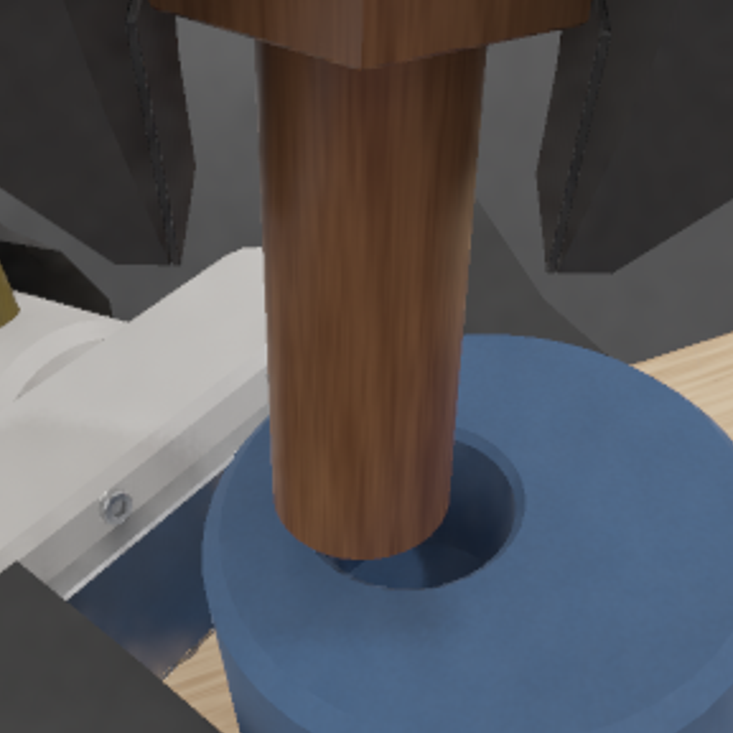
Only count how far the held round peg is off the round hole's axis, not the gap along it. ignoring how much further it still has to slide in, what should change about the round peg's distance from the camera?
make it farther
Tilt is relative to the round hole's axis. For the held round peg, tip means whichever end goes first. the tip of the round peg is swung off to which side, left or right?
left
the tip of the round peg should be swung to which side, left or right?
right
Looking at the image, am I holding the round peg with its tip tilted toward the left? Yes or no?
Yes
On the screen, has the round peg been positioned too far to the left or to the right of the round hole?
It has been positioned too far to the left.
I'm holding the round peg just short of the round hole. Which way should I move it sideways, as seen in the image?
Right.
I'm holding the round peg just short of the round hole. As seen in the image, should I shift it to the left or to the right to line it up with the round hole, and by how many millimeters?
To the right, 5.8 mm
